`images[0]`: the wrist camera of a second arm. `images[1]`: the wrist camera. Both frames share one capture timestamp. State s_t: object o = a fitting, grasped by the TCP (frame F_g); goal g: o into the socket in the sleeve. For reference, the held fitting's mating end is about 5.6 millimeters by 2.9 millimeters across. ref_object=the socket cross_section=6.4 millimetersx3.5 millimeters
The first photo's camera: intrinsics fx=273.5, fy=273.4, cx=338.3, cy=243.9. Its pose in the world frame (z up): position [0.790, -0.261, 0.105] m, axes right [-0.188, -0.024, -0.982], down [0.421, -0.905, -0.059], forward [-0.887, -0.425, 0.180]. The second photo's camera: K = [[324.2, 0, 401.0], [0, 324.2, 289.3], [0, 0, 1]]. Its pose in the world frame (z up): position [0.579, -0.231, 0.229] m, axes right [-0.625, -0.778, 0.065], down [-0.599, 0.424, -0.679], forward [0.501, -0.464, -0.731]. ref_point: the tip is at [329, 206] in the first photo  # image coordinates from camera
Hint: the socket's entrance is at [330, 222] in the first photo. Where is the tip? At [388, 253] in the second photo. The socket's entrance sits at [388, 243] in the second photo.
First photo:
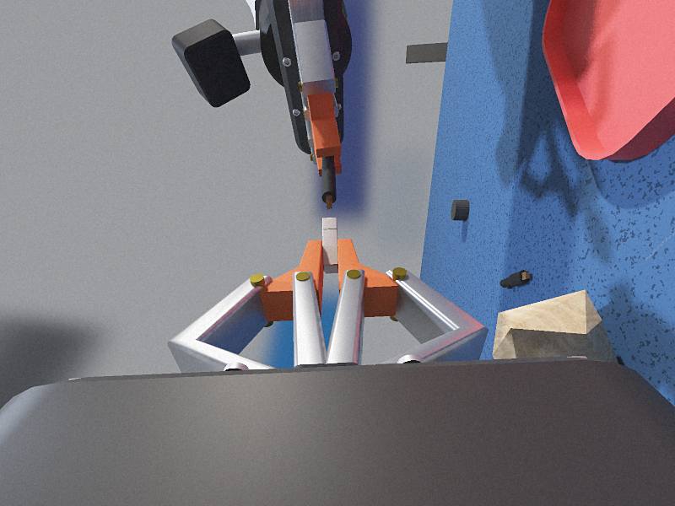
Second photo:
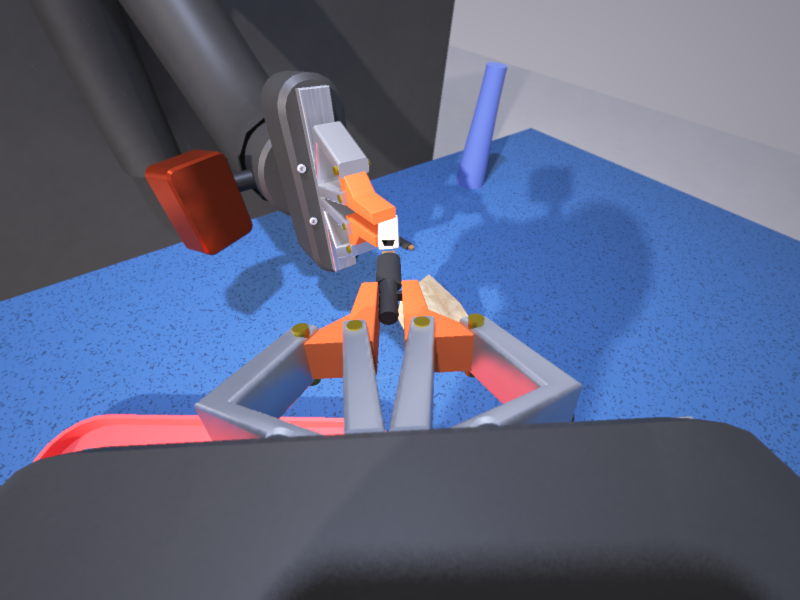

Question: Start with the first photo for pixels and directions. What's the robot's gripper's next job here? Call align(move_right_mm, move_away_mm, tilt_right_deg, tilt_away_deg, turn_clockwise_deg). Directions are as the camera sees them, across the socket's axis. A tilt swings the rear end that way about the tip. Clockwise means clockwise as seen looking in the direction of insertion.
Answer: align(0.1, -0.1, 0, 0, 0)
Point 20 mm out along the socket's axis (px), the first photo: [329, 189]
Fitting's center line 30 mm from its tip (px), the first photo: [328, 161]
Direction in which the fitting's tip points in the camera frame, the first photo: [0.03, 0.88, -0.47]
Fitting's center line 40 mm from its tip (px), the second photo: [388, 313]
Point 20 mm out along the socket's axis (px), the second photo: [388, 266]
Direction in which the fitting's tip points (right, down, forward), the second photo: [-0.03, -0.61, 0.79]
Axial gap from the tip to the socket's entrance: 9.5 mm
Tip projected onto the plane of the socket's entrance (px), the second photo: [388, 243]
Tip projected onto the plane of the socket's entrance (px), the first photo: [329, 222]

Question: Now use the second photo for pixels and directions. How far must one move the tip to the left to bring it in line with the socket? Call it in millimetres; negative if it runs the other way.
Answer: 0.1

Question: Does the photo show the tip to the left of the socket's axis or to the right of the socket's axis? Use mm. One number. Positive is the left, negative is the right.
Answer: -0.1

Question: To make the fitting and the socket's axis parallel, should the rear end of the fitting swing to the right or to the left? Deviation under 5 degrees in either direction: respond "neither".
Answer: neither

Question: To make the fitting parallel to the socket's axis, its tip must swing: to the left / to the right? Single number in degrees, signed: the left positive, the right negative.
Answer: 0.0
